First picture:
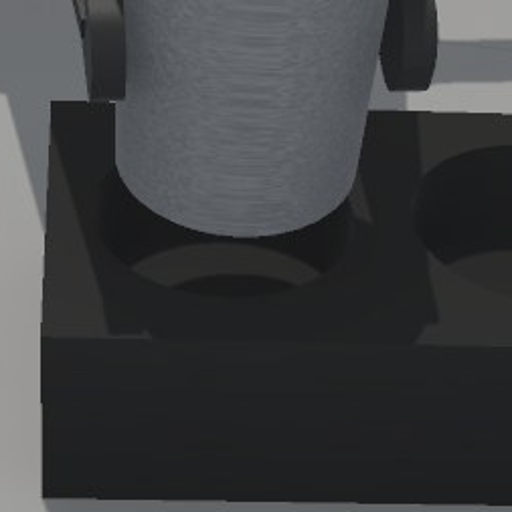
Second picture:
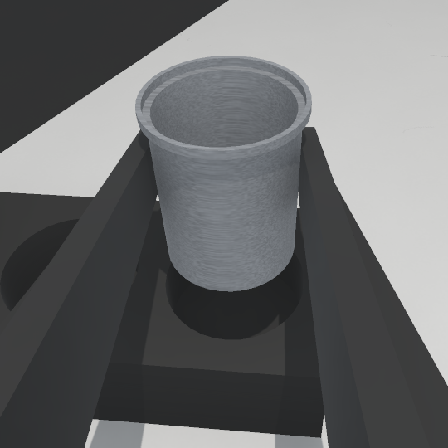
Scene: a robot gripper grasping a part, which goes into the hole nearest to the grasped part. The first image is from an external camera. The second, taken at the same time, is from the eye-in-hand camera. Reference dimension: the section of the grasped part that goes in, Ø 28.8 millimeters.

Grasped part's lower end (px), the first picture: [235, 156]
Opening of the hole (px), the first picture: [223, 212]
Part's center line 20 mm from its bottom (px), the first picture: [249, 14]
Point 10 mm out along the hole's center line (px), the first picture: [229, 145]
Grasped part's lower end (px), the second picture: [231, 241]
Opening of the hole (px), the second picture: [234, 278]
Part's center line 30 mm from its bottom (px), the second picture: [225, 135]
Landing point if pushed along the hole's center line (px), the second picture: [233, 270]
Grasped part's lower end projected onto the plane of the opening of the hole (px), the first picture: [230, 225]
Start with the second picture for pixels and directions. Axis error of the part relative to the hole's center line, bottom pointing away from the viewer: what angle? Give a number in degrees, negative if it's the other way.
-3.4
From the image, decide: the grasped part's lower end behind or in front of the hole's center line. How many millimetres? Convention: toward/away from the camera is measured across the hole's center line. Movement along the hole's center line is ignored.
Behind, 2.6 mm
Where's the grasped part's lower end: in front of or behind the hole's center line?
Behind
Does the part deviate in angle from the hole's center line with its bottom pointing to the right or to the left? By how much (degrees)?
Left, 0.4°
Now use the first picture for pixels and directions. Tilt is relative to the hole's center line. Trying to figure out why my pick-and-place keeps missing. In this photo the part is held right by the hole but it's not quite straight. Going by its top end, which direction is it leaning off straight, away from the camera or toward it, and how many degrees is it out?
Toward the camera, 3.4°
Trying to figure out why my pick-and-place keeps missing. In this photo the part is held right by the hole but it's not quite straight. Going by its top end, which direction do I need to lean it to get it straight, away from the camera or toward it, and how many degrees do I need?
Away from the camera, 3.4°
